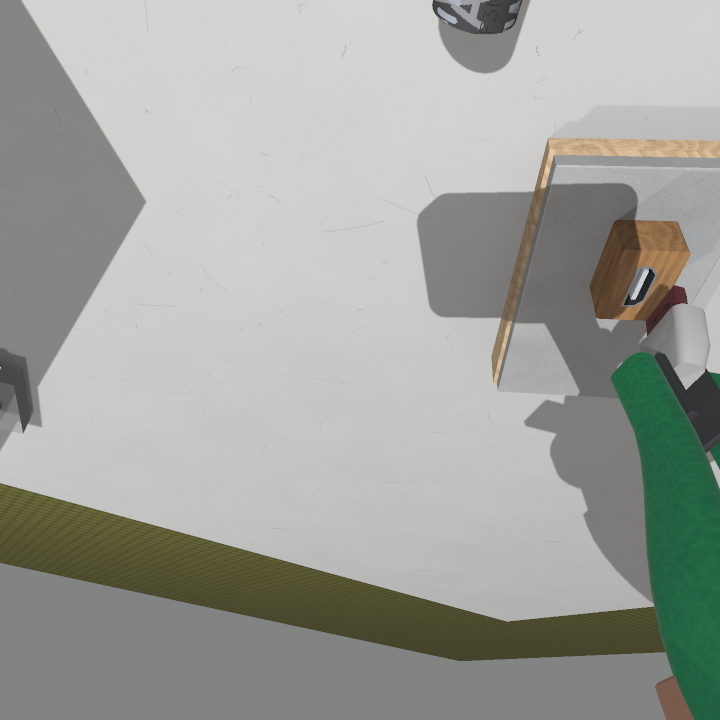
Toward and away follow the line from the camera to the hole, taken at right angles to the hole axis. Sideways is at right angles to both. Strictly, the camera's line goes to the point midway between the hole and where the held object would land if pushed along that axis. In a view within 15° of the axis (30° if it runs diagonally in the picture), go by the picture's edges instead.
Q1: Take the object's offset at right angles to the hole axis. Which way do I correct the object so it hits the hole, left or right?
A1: left
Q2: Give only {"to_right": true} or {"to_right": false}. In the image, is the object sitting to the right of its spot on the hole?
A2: {"to_right": true}
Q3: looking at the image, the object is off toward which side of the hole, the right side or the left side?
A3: the right side
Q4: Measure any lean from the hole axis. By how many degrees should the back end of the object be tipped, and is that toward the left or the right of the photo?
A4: 7°, toward the right.
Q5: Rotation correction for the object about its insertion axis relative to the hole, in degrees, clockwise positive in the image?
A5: -9
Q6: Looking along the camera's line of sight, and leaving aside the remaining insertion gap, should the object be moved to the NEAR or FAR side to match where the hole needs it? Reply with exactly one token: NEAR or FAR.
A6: FAR
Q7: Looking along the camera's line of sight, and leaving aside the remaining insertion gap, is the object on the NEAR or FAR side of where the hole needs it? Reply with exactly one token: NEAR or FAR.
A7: NEAR
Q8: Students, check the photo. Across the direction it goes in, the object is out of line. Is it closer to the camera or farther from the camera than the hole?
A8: Closer
